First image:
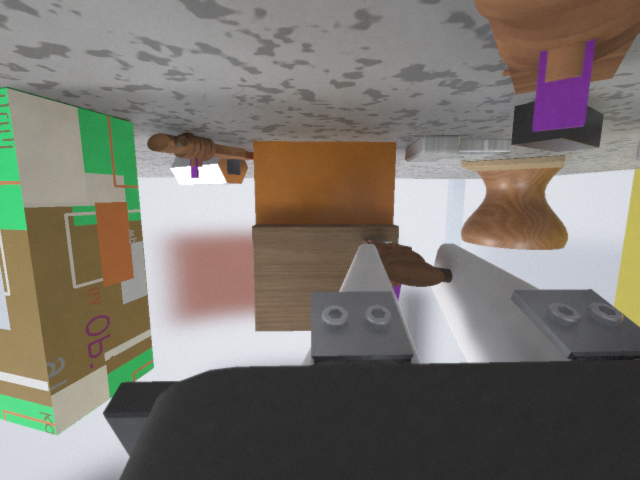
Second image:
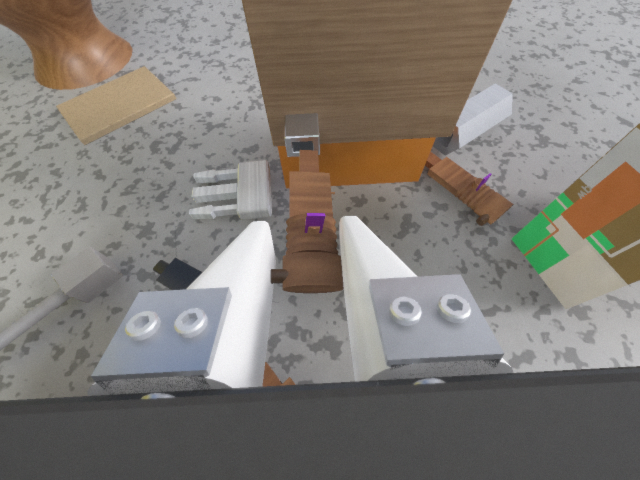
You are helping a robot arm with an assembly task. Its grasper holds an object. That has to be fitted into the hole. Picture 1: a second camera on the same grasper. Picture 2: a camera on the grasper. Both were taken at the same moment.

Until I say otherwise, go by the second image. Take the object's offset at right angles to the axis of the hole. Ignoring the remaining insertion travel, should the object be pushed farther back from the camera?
No.
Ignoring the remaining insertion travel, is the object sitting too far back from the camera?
Yes.
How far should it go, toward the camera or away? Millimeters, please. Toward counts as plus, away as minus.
+3.1 mm
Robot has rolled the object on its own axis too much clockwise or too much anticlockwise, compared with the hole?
clockwise
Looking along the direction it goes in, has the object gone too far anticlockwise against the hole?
No
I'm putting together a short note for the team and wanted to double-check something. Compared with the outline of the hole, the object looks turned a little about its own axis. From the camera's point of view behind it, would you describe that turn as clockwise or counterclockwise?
Clockwise
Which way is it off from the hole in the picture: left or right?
Right
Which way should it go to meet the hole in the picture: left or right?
Left
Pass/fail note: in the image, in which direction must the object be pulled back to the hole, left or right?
Left
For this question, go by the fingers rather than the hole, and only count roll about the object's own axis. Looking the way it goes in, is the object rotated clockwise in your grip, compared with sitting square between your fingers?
Yes
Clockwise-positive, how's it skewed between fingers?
+8.1°
